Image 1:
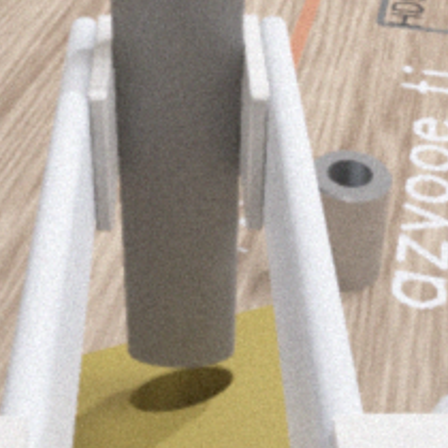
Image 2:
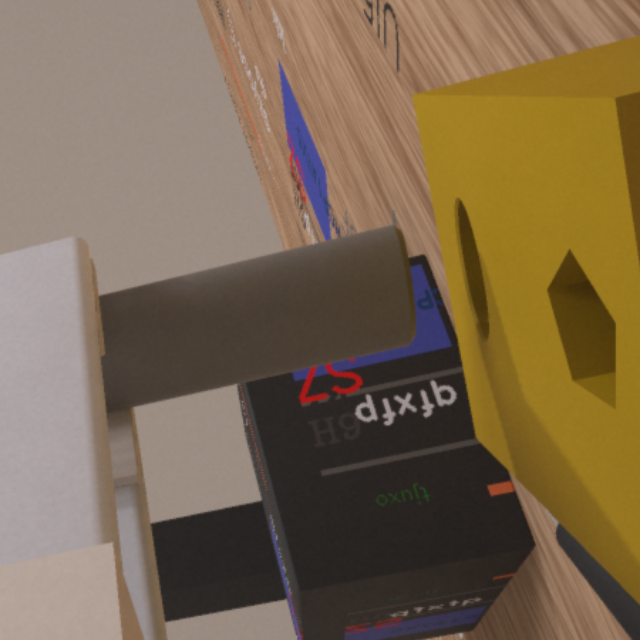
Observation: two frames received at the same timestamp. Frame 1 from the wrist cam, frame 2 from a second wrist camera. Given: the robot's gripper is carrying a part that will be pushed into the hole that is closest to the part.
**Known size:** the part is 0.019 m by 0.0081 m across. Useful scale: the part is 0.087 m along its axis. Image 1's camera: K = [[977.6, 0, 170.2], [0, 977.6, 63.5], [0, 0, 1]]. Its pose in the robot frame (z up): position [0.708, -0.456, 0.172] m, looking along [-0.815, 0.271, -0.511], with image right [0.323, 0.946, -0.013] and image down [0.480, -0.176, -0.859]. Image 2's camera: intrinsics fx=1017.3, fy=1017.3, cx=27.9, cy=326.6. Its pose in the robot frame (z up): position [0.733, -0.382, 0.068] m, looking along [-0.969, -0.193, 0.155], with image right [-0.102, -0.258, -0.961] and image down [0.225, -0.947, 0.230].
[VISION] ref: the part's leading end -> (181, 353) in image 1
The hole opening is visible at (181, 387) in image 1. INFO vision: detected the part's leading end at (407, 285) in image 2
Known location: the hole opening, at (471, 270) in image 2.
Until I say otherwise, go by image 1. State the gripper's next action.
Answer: Turn the part 19° anticlockwise, as seen from its tail end. Then guide it straight in.
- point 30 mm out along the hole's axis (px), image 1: (180, 262)
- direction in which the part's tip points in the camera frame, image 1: [0.01, 0.86, 0.51]
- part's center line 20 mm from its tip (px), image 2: (260, 319)
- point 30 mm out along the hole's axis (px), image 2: (250, 322)
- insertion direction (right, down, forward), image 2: [0.96, -0.23, -0.15]
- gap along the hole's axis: 8 mm
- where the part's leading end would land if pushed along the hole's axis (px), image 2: (471, 270)
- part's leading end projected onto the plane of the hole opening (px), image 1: (181, 386)
